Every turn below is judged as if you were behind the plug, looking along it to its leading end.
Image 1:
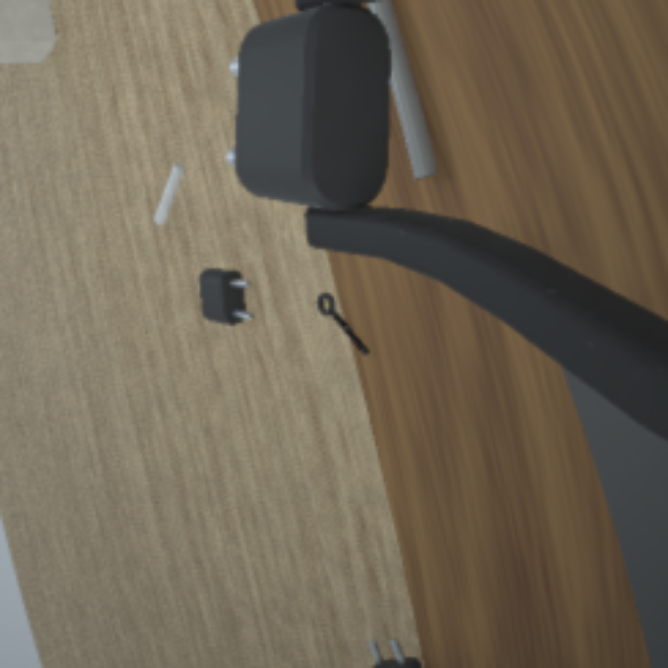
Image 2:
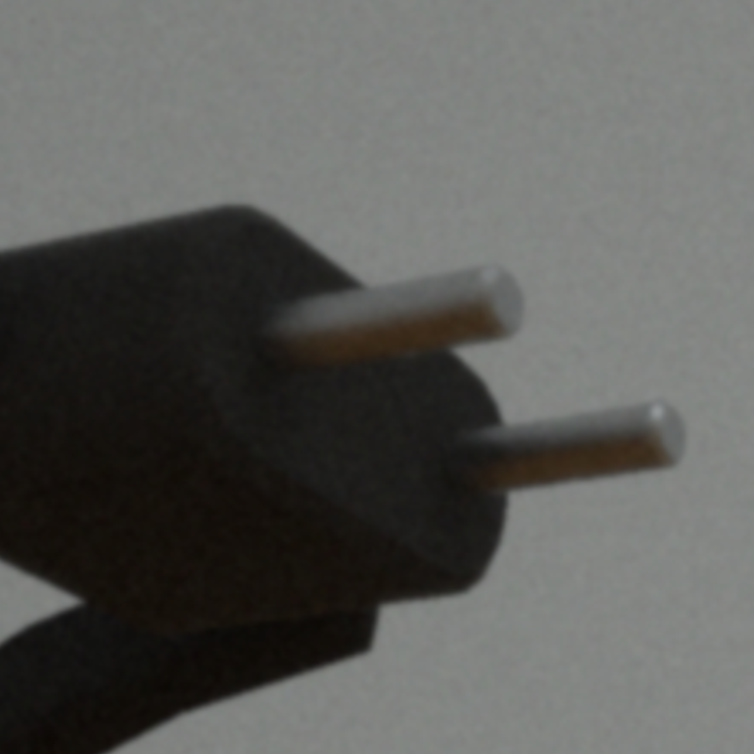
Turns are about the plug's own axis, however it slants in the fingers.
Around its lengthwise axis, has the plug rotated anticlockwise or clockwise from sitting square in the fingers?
clockwise
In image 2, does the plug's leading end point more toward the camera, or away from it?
toward
